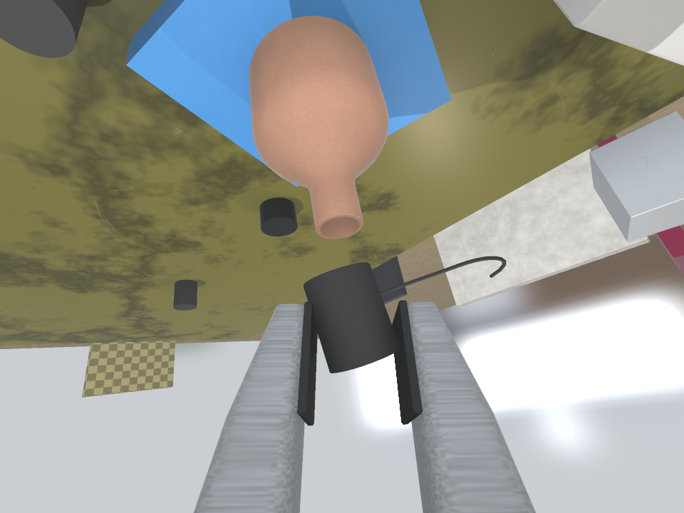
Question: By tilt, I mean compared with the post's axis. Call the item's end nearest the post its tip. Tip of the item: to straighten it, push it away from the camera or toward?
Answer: Away

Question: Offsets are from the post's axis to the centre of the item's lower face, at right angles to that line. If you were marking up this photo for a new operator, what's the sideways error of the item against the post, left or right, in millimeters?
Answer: Left, 3 mm

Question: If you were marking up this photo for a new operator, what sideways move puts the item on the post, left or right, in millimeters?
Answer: Right, 3 mm

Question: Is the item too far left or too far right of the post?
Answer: left

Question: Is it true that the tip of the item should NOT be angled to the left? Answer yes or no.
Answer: yes

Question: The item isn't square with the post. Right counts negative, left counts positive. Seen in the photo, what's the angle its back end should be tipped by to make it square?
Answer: 8°

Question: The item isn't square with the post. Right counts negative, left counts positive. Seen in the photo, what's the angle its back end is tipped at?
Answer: -8°
